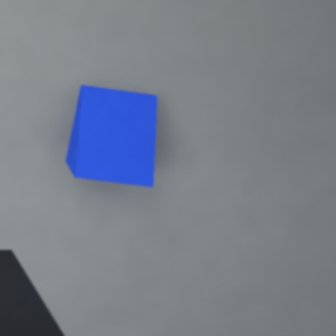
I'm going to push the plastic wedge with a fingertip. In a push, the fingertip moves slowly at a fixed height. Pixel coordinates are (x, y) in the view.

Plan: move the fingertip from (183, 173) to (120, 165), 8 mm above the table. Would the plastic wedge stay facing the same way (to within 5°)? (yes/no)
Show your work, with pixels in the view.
In the view, it goes mostly left.
The center of mass is at (111, 143).
The push's line passes below the center of mass.
Pushing left, below the center of mass, turns it clockwise.
Answer: no
